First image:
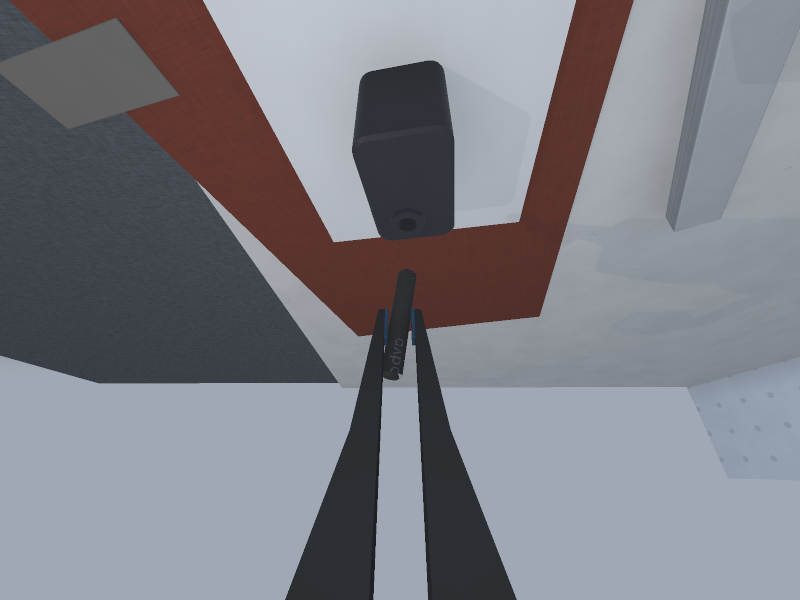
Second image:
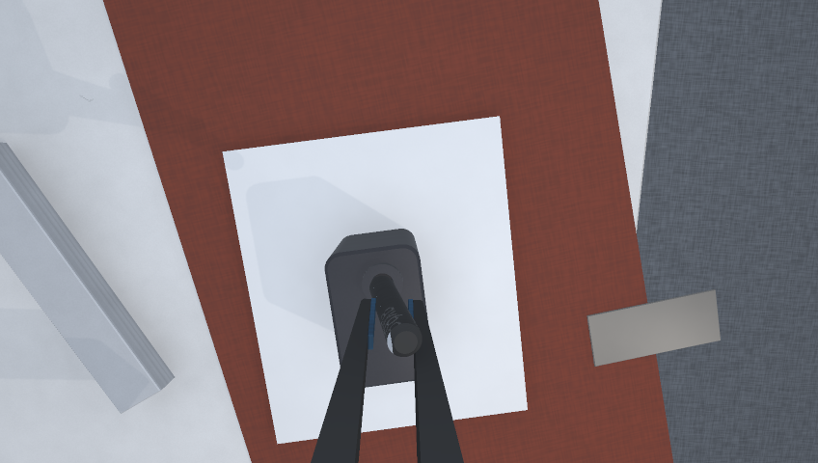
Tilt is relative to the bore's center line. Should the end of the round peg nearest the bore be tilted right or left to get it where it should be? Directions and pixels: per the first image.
left
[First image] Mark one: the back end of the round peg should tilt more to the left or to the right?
right
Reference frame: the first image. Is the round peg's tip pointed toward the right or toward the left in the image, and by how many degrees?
Toward the right, 9°
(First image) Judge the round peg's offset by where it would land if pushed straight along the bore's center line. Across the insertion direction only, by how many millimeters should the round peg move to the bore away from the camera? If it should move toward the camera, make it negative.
-6 mm
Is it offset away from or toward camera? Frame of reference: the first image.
Away
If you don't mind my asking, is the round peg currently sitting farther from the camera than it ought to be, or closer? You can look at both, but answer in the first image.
farther
